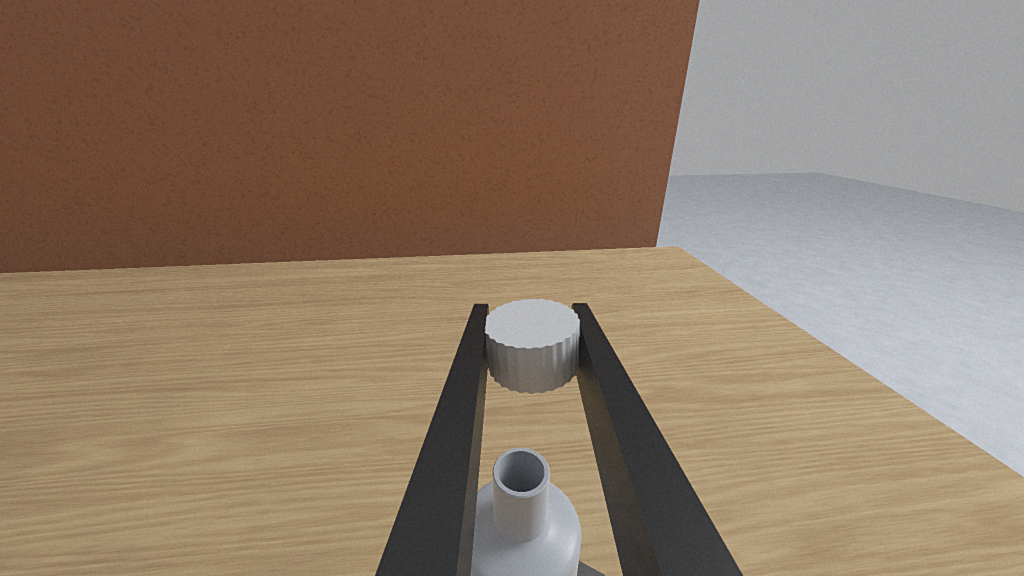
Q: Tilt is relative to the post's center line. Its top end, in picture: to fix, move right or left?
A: right

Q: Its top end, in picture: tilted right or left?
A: left

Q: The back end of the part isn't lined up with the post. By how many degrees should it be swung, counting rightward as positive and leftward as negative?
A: +4°

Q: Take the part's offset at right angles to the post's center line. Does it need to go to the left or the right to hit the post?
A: left

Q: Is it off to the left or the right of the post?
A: right

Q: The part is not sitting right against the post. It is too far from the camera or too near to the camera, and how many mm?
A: Too far from the camera, by 4 mm.

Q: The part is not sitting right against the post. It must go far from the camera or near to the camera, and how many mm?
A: Near to the camera, by 4 mm.

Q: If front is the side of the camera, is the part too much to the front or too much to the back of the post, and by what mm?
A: Too much to the back, 4 mm.
